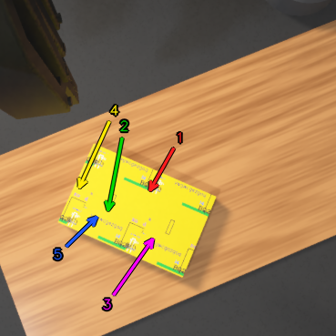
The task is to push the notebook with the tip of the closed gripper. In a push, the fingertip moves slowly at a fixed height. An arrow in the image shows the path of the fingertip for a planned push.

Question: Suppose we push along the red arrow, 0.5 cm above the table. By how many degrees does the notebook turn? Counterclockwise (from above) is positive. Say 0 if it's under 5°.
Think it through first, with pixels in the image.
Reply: The push goes from [173, 148] to [150, 189].
In the image, it goes mostly down.
The center of mass is at [137, 209].
The push's line passes through the center of mass.
Pushing down, through the center of mass, slides it with almost no turn.
Answer: 0
